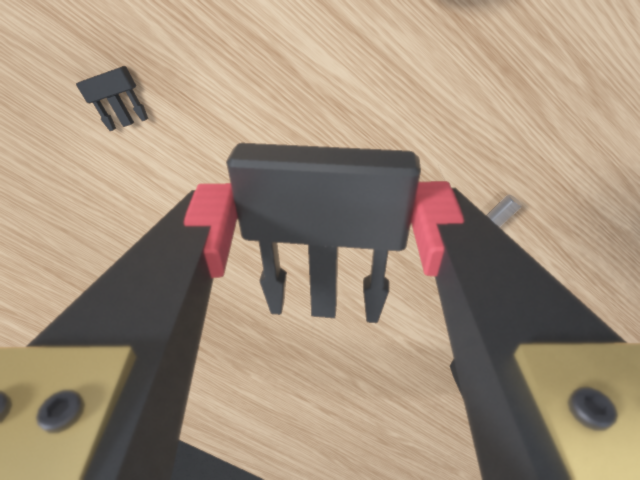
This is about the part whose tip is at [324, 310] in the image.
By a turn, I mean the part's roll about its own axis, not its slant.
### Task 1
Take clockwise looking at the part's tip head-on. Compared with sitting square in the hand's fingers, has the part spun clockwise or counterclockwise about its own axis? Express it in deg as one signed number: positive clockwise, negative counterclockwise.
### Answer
-6.5
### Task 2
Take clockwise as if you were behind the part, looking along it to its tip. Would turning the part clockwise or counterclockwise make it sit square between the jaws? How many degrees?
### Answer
6.5° counterclockwise
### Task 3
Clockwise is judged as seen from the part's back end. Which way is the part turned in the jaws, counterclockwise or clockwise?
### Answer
clockwise
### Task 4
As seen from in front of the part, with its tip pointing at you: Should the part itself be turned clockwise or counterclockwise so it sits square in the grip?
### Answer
clockwise
